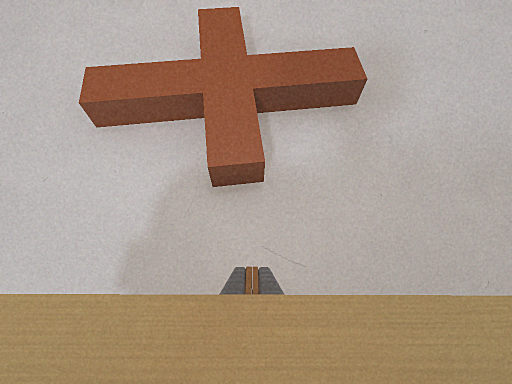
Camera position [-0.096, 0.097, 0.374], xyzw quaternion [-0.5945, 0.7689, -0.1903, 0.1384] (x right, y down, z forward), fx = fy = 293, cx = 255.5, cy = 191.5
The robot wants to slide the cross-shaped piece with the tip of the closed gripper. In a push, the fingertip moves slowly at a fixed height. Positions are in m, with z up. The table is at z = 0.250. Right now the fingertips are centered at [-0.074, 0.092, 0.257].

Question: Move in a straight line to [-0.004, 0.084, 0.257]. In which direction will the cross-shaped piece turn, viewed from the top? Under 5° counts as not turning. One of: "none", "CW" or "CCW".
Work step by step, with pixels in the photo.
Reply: The push goes from [252, 277] to [232, 134].
In the photo, it goes mostly up.
The center of mass is at [227, 86].
The push's line passes through the center of mass.
Pushing up, through the center of mass, slides it with almost no turn.
Answer: none

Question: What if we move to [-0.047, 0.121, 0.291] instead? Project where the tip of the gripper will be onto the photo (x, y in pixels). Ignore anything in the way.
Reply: [140, 194]
